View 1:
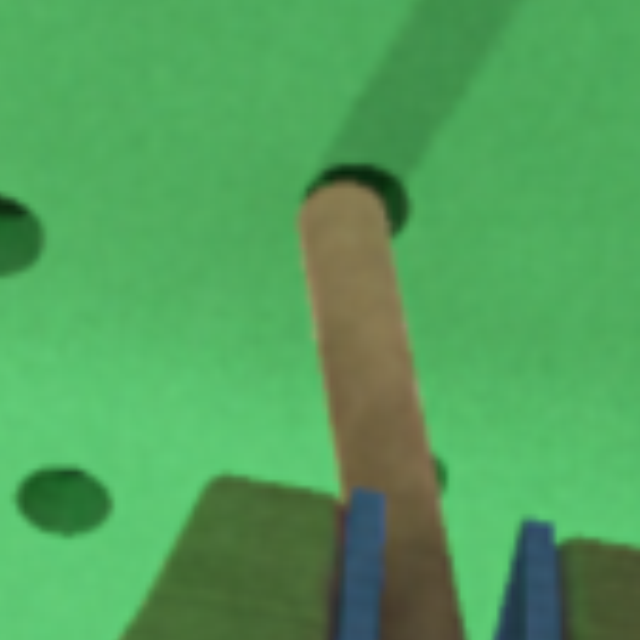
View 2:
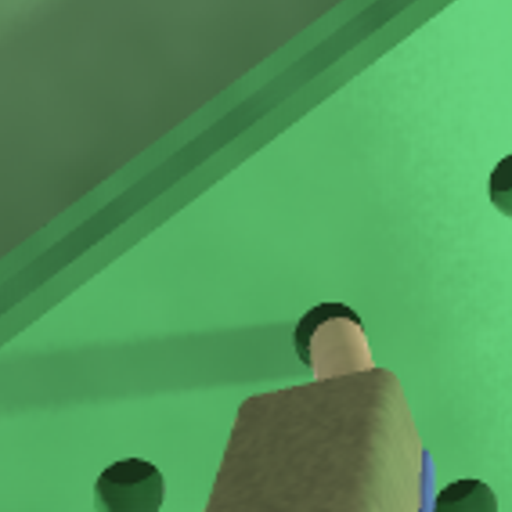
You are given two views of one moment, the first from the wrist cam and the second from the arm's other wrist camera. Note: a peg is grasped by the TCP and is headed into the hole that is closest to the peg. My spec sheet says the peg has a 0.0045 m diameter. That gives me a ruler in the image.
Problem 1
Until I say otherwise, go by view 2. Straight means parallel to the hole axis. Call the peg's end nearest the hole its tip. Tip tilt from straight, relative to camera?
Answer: 9° away from the camera.
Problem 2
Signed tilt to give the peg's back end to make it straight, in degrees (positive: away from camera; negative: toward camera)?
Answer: +9°
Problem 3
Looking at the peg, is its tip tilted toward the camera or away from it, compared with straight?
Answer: away
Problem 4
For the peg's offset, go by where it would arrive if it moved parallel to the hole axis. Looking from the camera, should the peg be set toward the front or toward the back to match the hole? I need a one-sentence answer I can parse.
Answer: It should be set toward the front.
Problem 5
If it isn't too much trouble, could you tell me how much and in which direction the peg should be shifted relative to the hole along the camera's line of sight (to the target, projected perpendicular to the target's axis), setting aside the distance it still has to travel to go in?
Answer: 0.7 mm toward the camera
